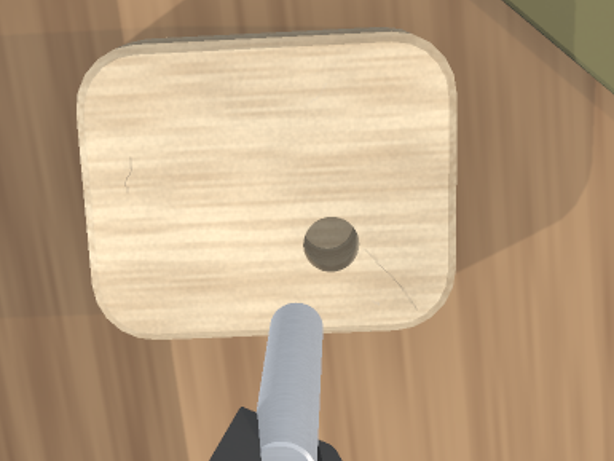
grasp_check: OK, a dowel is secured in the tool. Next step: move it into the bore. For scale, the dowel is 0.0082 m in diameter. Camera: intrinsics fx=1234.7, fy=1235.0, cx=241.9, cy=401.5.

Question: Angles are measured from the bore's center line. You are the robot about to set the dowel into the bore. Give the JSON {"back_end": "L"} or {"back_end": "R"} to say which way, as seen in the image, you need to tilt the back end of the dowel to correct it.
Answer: {"back_end": "R"}
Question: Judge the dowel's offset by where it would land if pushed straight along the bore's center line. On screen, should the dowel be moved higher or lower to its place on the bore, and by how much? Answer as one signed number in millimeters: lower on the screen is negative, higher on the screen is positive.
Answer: +6 mm
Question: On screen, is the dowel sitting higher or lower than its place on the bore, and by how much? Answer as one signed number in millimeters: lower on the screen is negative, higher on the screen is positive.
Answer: -6 mm
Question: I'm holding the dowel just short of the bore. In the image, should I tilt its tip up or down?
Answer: Down
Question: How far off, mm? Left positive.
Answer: 7 mm
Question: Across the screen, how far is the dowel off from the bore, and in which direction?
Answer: 7 mm to the left
